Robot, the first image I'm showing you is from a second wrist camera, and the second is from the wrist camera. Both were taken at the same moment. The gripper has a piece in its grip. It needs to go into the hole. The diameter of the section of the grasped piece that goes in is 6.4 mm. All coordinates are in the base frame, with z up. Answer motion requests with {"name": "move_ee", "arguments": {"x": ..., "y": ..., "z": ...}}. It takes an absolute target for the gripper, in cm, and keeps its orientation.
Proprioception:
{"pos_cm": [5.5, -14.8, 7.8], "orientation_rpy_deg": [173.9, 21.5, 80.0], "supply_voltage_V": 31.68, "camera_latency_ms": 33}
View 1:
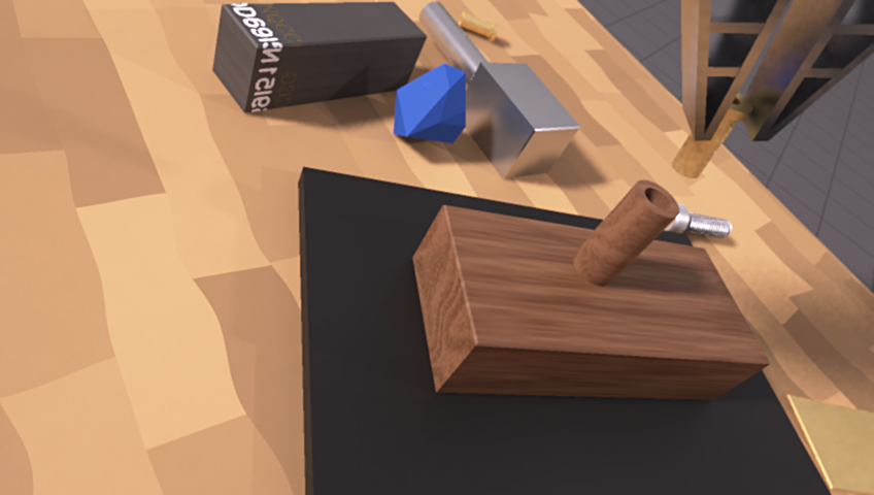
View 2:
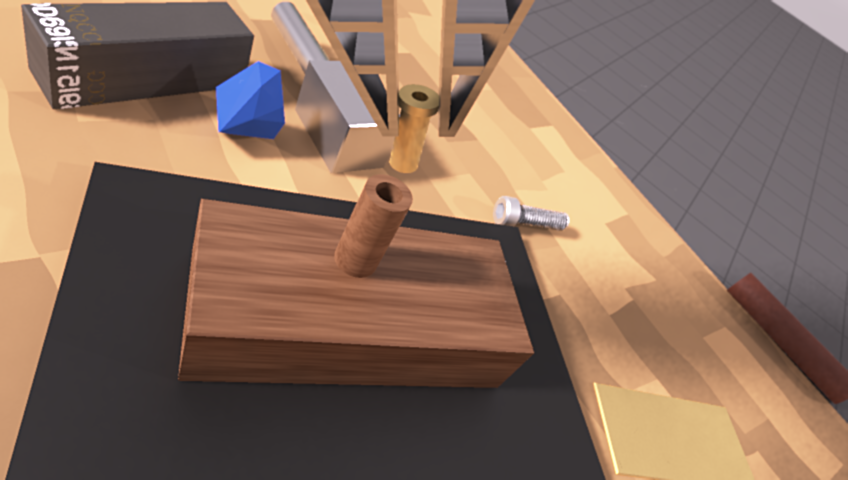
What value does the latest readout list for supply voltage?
31.68 V
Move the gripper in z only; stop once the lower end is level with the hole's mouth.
{"name": "move_ee", "arguments": {"x": 5.5, "y": -14.8, "z": 6.8}}
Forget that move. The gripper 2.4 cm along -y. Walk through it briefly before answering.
Now at [5.5, -14.8, 7.8]
Move by [0.0, -2.4, 0.0]
x: 5.5 + 0.0 = 5.5
y: -14.8 - 2.4 = -17.2
z: 7.8 + 0.0 = 7.8
Answer: {"name": "move_ee", "arguments": {"x": 5.5, "y": -17.2, "z": 7.8}}
